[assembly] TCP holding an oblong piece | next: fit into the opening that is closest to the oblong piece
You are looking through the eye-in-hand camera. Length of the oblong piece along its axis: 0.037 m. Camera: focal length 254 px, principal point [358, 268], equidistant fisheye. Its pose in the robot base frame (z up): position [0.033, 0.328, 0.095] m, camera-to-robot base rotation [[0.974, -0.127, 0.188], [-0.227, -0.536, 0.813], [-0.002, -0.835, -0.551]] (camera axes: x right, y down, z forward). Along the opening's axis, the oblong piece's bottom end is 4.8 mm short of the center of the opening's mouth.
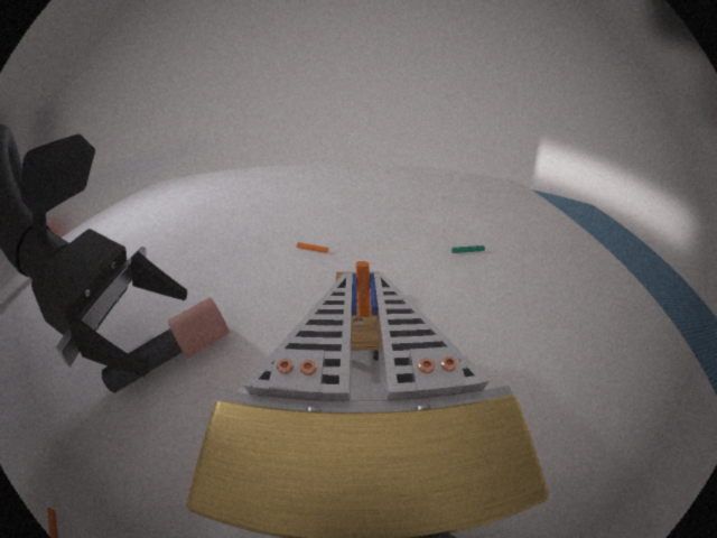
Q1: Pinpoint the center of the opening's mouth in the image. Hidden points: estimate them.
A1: [358, 321]
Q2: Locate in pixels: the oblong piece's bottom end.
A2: [364, 314]
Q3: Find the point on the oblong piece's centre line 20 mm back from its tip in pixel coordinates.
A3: [363, 288]
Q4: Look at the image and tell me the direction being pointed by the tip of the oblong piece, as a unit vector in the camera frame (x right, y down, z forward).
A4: [0.05, 0.84, 0.54]
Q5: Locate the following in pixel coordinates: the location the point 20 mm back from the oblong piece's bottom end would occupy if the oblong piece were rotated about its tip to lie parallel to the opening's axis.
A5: [365, 288]
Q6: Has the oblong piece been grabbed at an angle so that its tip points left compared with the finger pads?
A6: No
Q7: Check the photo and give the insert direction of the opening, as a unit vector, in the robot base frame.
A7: [0.00, 0.00, -1.00]
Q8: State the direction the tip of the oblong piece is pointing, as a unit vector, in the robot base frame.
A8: [0.04, -0.03, -1.00]
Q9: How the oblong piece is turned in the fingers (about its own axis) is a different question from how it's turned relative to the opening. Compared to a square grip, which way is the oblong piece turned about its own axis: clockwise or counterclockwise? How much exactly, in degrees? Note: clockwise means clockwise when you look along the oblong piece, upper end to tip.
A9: Unclear from this view: somewhere between 29.0° clockwise and 3.0° counterclockwise. I'd look again from closer, or from another side.
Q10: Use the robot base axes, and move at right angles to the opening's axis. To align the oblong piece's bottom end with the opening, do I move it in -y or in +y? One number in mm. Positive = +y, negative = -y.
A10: -0.5
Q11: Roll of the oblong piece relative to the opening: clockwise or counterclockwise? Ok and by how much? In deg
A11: Hard to tell from this view: probably between 26.0° clockwise and 6.0° counterclockwise. A closer look or another angle would help.
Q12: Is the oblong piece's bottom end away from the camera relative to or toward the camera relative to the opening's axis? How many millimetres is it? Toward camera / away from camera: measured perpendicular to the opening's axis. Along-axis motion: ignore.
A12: 1.5 mm away
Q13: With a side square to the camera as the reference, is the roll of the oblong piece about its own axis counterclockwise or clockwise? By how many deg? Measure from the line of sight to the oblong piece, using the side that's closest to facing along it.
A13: Can't tell exactly from this view: probably between 31.0° clockwise and 1.0° counterclockwise. I'd look again from closer, or from another side.
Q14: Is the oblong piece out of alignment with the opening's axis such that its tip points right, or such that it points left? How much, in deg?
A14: 2.6° right
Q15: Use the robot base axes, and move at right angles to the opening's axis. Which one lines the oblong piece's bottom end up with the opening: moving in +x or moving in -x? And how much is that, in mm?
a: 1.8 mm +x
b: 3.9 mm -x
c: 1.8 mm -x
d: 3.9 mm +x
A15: b
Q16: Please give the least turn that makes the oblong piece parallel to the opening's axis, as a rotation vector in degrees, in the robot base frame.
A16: [2, 2, 0]
